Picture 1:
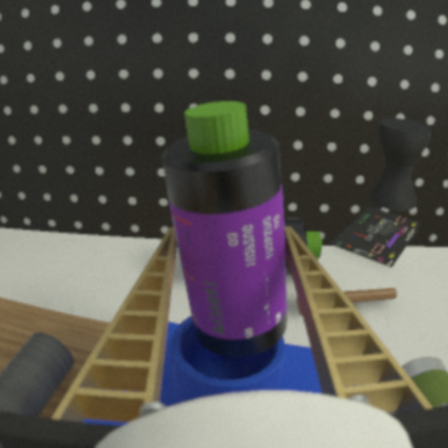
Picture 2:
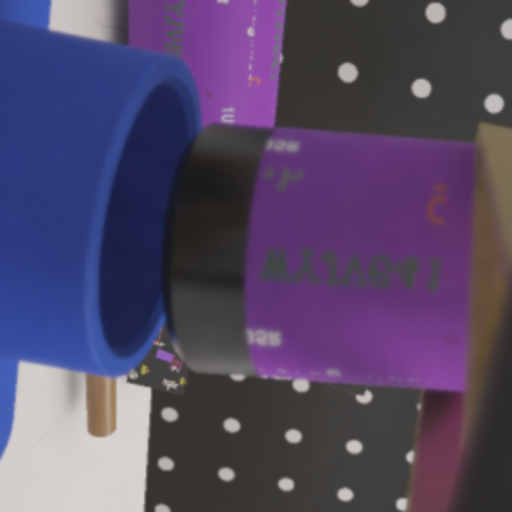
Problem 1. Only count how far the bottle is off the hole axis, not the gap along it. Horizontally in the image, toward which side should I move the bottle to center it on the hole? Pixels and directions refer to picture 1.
The left.
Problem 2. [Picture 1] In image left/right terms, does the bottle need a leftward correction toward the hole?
Yes
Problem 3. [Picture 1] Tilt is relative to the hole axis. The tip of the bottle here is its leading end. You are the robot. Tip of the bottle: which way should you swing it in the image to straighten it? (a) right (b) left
b
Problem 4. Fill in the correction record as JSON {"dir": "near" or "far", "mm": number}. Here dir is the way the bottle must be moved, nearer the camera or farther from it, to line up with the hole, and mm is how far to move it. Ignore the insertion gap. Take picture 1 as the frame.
{"dir": "near", "mm": 4}
